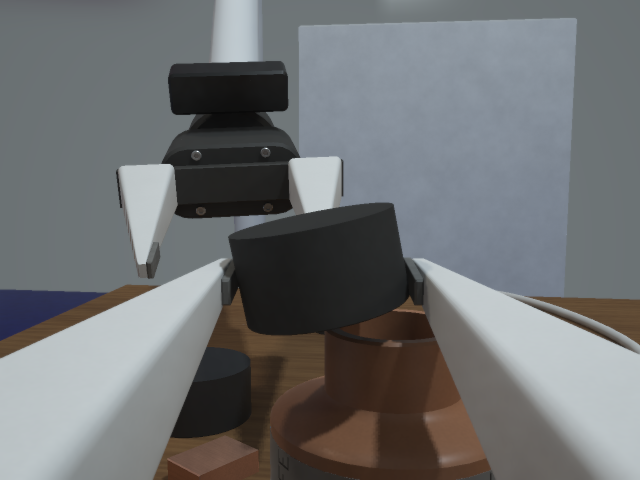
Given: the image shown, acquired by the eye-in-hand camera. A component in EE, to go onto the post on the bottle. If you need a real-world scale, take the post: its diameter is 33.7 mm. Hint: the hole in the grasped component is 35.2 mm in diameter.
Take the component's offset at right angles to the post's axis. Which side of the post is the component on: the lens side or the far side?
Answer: the lens side
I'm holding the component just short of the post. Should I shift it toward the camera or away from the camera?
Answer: I should shift it away from the camera.
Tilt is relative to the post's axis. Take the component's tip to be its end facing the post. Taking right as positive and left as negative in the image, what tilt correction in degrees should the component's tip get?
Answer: -11°
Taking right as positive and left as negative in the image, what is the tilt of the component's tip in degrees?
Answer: 11°
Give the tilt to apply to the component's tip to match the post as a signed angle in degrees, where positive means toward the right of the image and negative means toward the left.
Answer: -11°
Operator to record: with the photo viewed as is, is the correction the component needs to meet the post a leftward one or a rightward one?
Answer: Rightward
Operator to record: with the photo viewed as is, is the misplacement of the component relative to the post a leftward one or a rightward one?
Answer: Leftward
